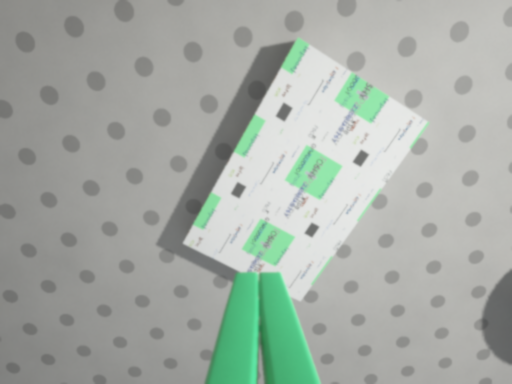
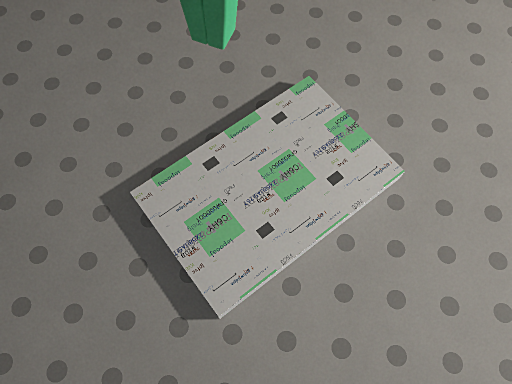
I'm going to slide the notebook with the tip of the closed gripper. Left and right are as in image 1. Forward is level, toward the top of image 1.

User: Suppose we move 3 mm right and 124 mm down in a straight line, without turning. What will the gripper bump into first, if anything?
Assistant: The notebook
